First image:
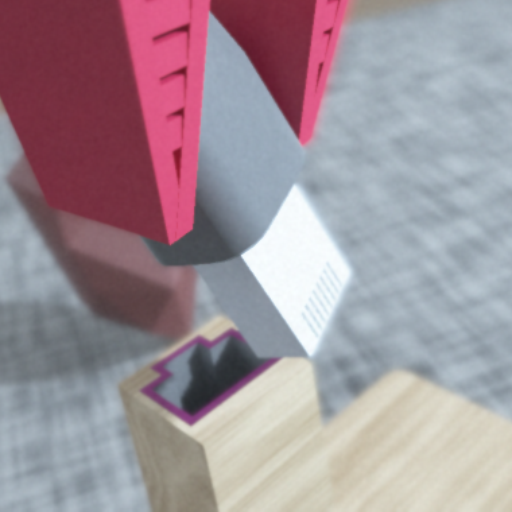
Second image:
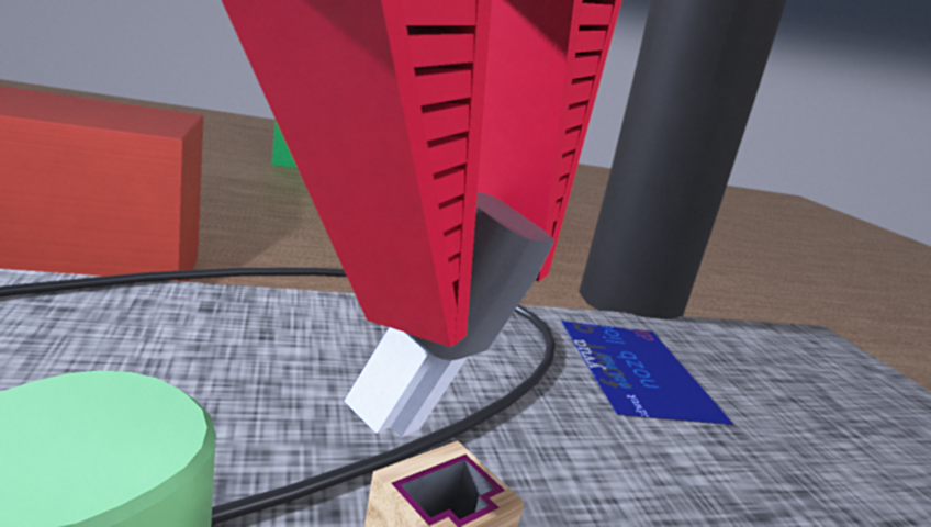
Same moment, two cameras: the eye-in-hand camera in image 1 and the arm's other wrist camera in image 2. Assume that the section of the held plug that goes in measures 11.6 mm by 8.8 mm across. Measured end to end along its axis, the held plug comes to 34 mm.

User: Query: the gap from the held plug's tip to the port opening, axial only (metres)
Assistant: 0.009 m

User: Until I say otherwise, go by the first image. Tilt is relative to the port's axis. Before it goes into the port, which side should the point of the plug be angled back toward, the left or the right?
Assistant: It should be angled back toward the left.

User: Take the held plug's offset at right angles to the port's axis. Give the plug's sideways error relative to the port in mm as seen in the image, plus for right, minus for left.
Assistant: +11 mm

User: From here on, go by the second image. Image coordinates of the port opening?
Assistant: (448, 486)

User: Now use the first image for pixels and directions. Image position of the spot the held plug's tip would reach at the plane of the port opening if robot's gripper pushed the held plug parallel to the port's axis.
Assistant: (317, 381)

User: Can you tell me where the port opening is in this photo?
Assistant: (212, 373)

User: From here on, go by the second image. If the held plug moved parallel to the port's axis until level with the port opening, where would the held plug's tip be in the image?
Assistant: (375, 456)

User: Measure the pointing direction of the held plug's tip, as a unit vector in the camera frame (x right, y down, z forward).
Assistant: [-0.52, 0.82, 0.26]

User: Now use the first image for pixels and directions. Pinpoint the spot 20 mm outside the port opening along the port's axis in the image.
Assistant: (178, 219)

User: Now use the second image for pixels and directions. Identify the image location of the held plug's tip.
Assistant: (383, 409)

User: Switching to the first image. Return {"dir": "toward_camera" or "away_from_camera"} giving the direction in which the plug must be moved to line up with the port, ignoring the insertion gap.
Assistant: {"dir": "away_from_camera"}

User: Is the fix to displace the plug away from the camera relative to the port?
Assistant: Yes

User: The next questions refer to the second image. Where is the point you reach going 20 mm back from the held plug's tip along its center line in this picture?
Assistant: (453, 299)

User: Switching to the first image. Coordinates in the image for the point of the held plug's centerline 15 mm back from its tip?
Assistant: (234, 208)

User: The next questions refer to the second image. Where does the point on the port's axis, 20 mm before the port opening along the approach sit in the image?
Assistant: (475, 367)

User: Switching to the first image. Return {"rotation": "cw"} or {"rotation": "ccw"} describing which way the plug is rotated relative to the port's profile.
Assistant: {"rotation": "ccw"}

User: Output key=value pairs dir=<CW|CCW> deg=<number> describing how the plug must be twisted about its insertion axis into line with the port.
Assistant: dir=CW deg=18

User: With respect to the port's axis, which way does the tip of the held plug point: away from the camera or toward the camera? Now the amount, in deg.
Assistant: away, 1°

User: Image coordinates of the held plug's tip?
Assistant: (306, 316)

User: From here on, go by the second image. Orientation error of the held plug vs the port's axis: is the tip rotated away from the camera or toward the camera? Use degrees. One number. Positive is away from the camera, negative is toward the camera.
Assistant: -3

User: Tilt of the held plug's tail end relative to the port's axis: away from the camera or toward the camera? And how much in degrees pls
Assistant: away, 3°

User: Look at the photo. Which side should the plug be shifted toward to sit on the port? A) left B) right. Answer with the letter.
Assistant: B
